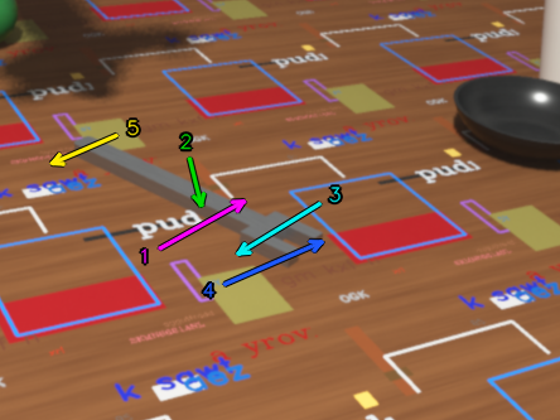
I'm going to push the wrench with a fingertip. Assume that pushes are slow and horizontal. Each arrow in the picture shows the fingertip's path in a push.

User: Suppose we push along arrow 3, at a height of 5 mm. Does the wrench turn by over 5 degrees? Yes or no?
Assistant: Yes
